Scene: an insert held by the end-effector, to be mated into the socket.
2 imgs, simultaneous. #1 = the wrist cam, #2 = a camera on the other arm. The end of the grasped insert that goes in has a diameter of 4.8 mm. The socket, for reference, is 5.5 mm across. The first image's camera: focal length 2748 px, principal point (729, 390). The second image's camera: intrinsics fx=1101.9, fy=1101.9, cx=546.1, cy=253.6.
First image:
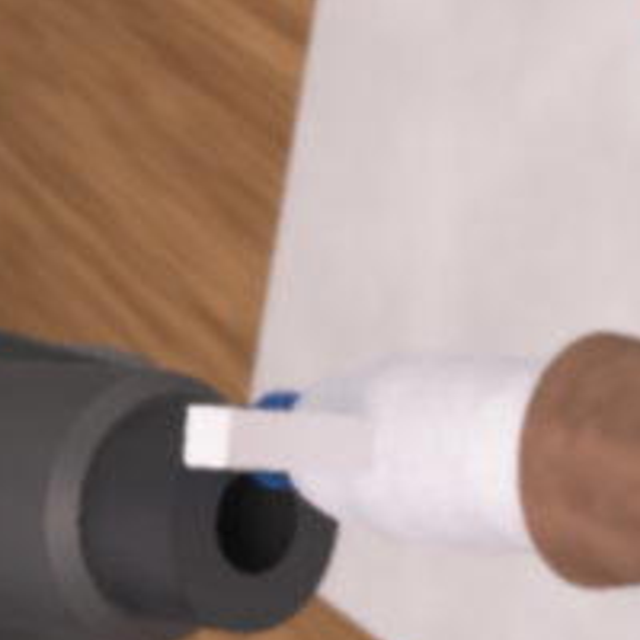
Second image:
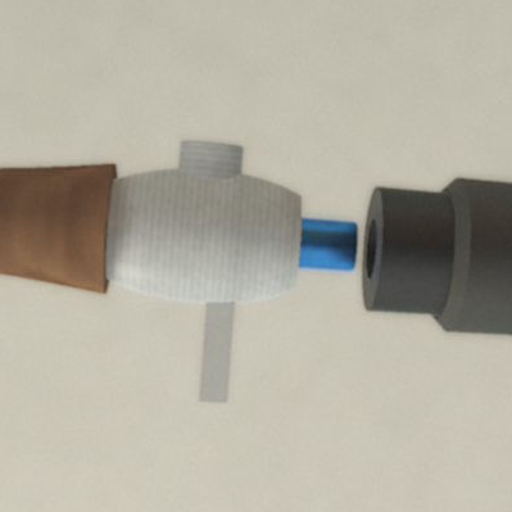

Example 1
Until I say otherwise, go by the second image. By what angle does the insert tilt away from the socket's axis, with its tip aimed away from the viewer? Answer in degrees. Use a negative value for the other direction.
-1
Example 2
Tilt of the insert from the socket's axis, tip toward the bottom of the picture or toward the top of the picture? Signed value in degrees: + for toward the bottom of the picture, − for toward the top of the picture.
0
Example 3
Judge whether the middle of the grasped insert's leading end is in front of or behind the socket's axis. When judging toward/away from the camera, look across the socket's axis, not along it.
behind
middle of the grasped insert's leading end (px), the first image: (275, 438)
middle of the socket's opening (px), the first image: (256, 520)
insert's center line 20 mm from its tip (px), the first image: (579, 459)
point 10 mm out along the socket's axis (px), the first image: (400, 536)
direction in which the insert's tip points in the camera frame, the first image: [-0.79, -0.04, 0.61]
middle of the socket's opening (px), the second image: (371, 248)
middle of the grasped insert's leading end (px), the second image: (355, 246)
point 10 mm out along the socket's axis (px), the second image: (257, 240)
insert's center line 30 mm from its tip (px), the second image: (4, 221)
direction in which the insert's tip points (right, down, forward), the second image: [0.95, 0.07, 0.29]
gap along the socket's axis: 0.9 mm
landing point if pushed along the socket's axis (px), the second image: (364, 247)
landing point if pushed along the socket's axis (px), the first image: (263, 437)
